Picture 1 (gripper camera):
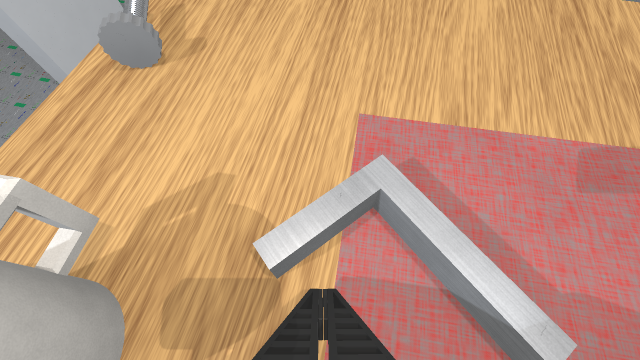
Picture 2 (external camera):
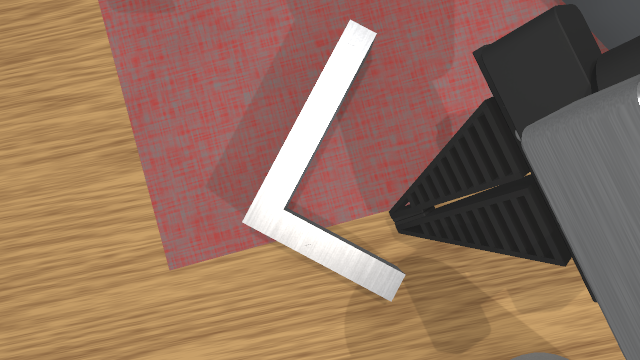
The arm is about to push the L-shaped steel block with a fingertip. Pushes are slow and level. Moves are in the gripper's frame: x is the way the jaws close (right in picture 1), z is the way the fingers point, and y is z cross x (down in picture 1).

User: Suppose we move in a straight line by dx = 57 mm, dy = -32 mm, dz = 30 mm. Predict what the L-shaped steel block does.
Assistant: It slides along with almost no turn.

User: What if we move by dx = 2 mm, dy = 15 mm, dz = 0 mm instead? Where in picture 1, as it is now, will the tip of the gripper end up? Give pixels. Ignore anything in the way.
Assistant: (327, 326)

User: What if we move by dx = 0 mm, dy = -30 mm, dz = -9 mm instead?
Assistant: (322, 250)
